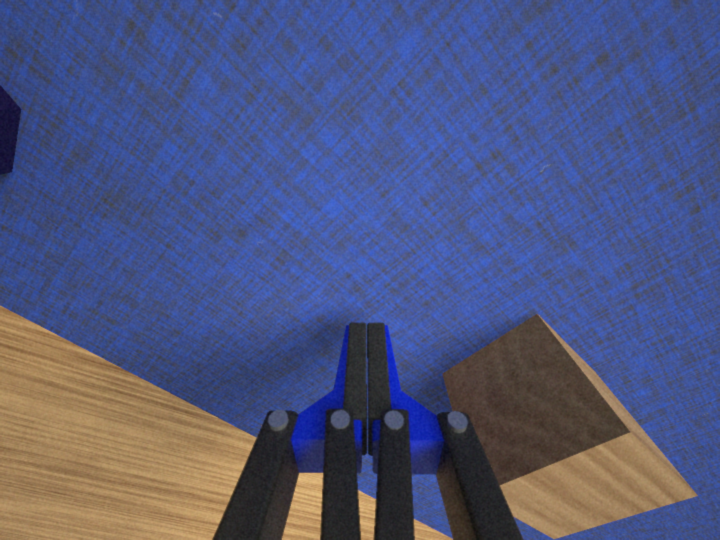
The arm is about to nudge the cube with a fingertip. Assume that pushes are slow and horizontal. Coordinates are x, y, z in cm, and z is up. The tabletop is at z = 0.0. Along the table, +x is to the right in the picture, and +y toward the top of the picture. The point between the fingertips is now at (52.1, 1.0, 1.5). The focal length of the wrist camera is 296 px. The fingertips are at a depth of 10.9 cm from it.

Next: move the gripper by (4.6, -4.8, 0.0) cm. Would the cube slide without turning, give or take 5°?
No
